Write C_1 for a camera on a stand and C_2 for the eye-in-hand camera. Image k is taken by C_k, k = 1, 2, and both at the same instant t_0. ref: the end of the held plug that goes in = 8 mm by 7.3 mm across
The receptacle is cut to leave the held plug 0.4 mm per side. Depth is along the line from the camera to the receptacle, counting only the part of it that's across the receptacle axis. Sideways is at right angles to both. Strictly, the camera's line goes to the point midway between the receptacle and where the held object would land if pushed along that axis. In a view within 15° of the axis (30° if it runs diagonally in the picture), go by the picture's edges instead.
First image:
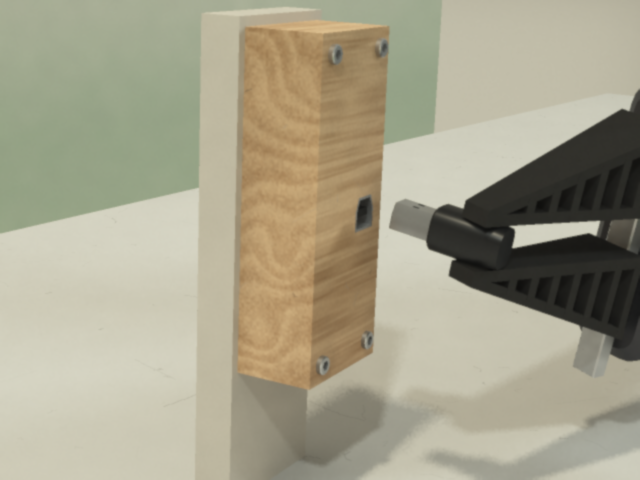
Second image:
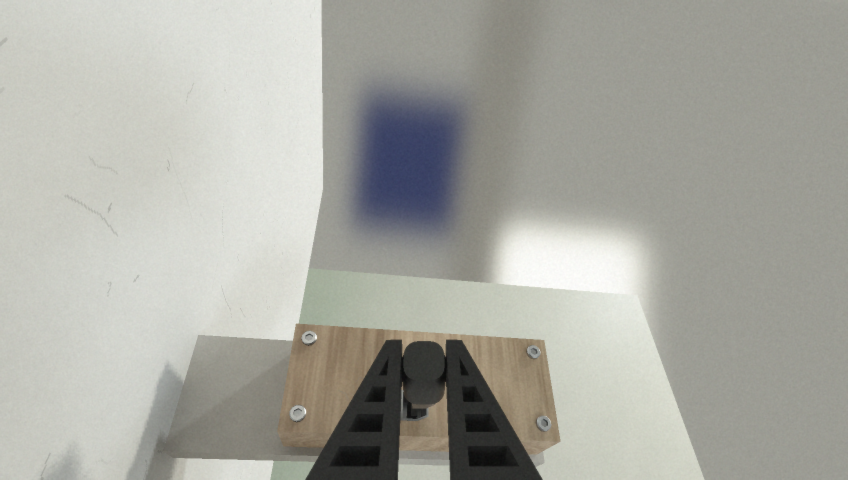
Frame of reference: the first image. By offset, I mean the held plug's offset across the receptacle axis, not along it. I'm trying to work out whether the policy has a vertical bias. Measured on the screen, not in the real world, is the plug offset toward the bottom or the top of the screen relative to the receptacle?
Top

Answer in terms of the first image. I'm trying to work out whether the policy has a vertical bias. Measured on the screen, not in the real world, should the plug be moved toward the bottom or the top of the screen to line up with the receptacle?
Bottom

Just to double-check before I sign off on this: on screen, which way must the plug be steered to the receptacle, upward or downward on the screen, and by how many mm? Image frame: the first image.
Downward, 1.4 mm

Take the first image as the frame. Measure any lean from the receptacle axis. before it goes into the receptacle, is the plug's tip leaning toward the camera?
yes

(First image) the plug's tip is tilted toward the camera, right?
yes

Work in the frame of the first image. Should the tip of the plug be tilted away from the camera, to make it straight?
Yes

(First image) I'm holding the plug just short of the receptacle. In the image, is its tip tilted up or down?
Up

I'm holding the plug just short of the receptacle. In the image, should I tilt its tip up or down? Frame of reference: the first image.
Down

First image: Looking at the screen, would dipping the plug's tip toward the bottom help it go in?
Yes

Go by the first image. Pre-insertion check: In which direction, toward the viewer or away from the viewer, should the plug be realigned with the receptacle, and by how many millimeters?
Away from the viewer, 0.7 mm
